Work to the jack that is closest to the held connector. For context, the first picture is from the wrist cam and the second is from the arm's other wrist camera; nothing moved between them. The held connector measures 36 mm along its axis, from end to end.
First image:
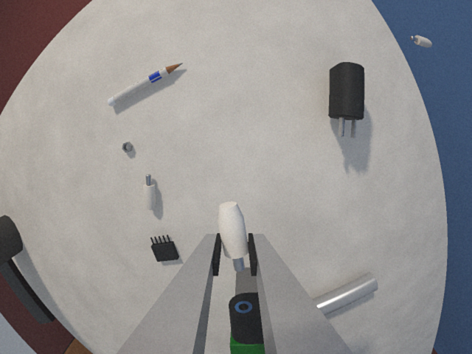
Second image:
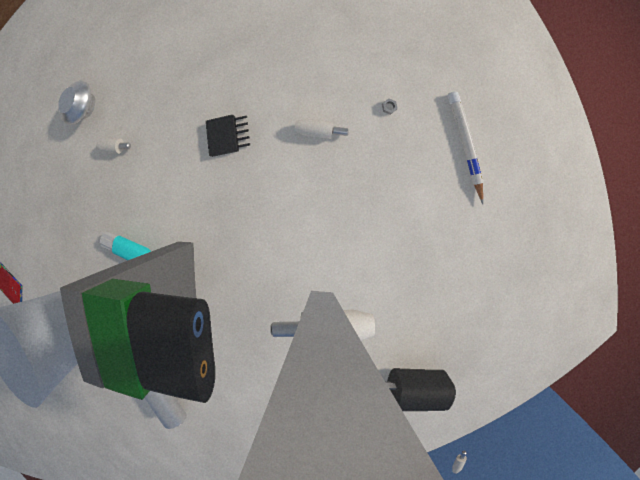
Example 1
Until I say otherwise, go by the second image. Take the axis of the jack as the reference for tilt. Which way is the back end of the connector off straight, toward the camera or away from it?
Toward the camera, by 3°.
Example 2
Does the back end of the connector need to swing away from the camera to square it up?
Yes
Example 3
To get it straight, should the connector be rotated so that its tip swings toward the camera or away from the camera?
Toward the camera
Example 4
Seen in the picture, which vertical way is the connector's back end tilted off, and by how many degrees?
Up, 5°
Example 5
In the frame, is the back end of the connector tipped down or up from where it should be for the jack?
up
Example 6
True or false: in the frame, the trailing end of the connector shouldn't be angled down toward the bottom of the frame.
False
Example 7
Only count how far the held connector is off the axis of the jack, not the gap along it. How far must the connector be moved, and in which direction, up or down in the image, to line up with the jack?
0.9 mm down
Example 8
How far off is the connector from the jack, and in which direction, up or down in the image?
0.9 mm up
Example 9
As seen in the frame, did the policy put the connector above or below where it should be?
Above
